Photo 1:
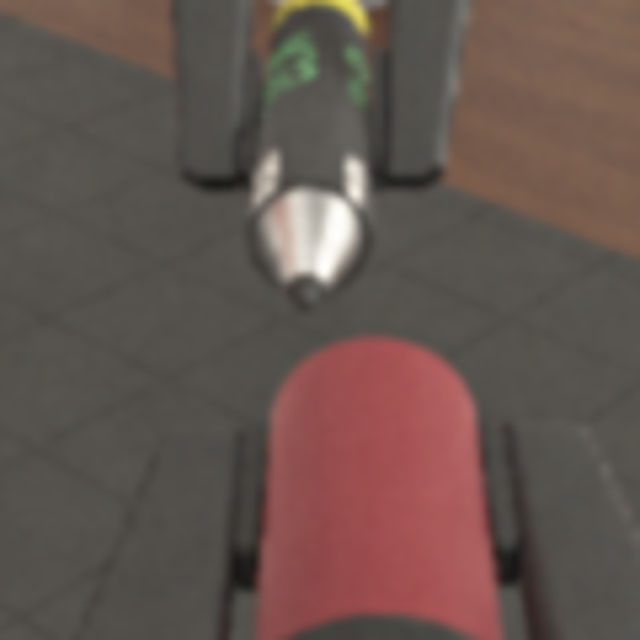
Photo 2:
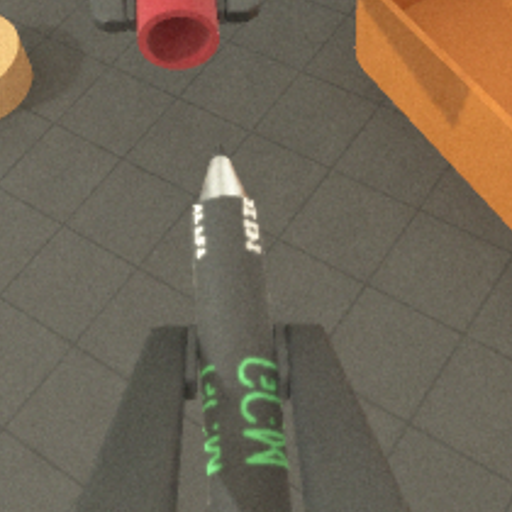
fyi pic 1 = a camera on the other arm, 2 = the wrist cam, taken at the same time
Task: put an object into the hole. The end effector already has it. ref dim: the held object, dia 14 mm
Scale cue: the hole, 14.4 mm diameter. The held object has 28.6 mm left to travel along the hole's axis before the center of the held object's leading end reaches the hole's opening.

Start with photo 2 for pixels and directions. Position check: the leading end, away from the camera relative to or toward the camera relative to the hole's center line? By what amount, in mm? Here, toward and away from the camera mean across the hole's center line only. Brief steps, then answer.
Photo 2: leading end at (218,145), hole at (178,41)
Photo 1: leading end at (305,306), hole at (373,429)
Let g be the gap along the axis, d the offset away from photo 2's camera, and s the offset to the right in photo 2
s ≈ 6.8 mm
In photo 2 it looks 21.5 mm out along the axis: 0.71 g + 0.7 d - 0.02 s = 21.5
In photo 1 it looks 12.9 mm out along the axis: 0.5 g - 0.86 d = 12.9
Solving: g = 28.8 mm, d = 1.7 mm
Final answer: away, 1.7 mm

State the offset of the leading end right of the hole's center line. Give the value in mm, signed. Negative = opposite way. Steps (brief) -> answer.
Leading end at (218,145), hole at (178,41)
Gap along the axis ≈ 28.6 mm
Pushed straight in, it lands at (209,44)
Its miss has a component of 30.2 px right
Scale that way ≈ 4.44 px/mm
Offset = 30.2 / 4.44 = 6.8 mm
Final answer: 6.8

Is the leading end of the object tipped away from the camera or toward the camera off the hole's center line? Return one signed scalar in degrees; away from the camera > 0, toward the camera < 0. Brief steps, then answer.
If it were straight, the object would be seen about 53° from end-on
It's seen about 53° from end-on
Its back end leans 53 - 53 = 0°
Final answer: 0
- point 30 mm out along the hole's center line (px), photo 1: (369,284)
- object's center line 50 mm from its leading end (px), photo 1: (313,134)
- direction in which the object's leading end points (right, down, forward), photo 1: [-0.01, 0.48, -0.88]
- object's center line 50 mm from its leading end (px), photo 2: (238,366)
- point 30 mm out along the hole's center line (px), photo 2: (186,148)
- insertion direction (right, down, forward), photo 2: [-0.07, -0.89, 0.46]
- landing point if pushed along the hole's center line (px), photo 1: (298,447)

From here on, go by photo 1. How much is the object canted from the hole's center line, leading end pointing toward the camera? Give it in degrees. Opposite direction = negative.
0
